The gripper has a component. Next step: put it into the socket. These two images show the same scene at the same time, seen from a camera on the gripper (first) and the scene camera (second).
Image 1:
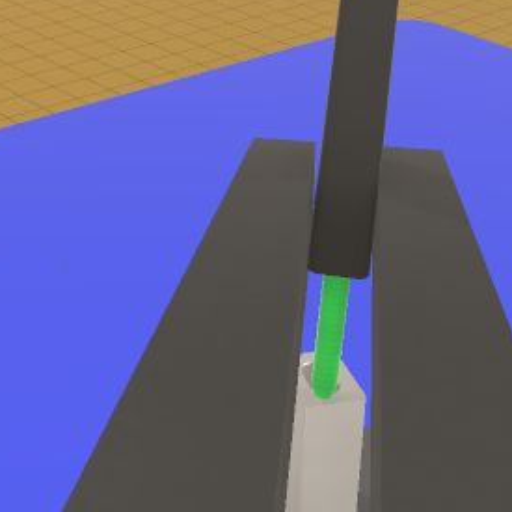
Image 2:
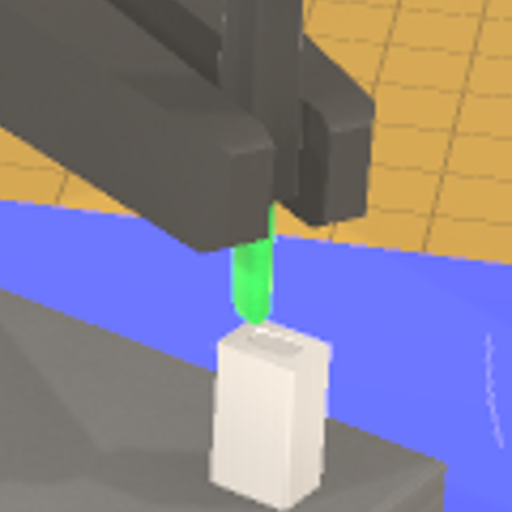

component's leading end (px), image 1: (323, 388)
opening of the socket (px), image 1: (320, 377)
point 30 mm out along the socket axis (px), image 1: (344, 44)
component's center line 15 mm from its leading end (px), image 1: (342, 223)
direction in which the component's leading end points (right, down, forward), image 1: [-0.08, 0.96, 0.27]
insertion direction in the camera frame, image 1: [-0.04, 0.96, 0.28]
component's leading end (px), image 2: (250, 314)
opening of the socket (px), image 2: (274, 343)
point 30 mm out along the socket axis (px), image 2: (297, 1)
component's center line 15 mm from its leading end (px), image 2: (257, 150)
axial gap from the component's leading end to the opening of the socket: 1.1 mm
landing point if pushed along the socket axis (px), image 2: (250, 326)
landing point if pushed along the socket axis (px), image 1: (322, 399)

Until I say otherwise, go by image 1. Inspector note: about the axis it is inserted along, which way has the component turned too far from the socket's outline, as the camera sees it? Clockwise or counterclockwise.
clockwise

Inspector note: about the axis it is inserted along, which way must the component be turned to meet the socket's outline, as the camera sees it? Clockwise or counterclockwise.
counterclockwise

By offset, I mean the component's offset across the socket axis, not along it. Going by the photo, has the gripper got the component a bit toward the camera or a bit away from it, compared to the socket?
A bit toward the camera, 3.2 mm.

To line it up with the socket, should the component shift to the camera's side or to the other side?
the other side

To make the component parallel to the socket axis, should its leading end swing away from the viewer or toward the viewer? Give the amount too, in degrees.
1 deg away

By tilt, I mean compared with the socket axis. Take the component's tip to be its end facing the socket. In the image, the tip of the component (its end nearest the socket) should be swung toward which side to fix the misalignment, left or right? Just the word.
right
